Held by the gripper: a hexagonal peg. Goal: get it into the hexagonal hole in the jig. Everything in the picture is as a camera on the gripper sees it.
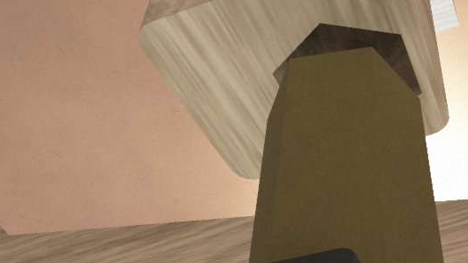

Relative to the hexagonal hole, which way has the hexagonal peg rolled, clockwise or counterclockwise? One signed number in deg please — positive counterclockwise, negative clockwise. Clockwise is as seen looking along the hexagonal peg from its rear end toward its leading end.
19
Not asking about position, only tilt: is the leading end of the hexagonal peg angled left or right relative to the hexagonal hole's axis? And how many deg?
0°
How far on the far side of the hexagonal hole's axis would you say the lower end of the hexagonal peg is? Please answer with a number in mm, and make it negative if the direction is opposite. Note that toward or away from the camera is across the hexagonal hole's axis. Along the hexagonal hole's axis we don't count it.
0.1
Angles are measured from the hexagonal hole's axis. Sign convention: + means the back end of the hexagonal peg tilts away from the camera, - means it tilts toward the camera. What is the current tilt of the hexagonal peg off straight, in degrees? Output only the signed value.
-4
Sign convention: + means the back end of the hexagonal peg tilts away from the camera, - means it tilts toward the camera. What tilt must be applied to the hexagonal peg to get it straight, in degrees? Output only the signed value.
+4
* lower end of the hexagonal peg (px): (342, 109)
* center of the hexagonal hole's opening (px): (348, 83)
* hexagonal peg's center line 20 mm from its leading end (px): (342, 163)
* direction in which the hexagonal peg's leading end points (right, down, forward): [0.01, -0.71, 0.70]
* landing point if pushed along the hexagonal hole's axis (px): (342, 83)
